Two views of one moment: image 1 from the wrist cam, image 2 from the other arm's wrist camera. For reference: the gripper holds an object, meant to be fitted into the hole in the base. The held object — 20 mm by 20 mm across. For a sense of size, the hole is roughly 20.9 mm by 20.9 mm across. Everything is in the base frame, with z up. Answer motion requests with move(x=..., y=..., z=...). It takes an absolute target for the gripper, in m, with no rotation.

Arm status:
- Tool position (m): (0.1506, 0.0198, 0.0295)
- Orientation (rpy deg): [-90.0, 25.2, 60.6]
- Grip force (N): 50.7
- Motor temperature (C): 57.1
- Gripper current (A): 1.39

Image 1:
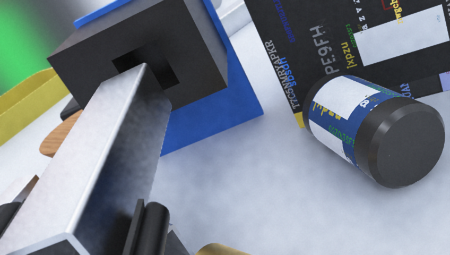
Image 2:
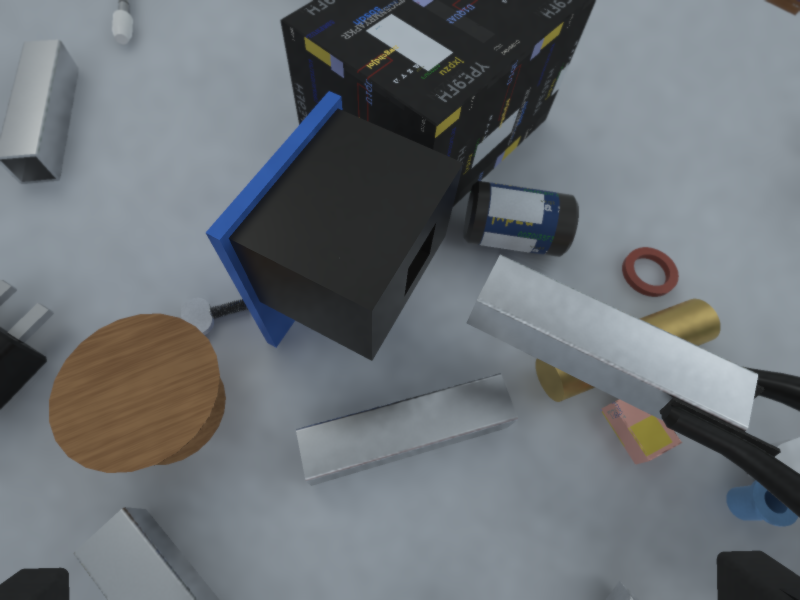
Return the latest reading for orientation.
[-90.0, 25.2, 60.6]
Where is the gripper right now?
(0.1506, 0.0198, 0.0295)
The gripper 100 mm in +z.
move(x=0.1506, y=0.0198, z=0.1295)
